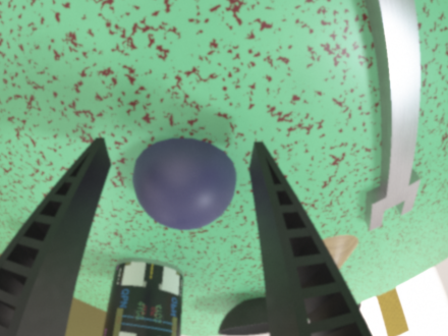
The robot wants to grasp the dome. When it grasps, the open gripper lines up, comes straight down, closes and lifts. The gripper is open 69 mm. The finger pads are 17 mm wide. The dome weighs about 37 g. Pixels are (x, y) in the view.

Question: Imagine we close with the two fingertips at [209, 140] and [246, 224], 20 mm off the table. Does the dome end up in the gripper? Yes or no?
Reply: No
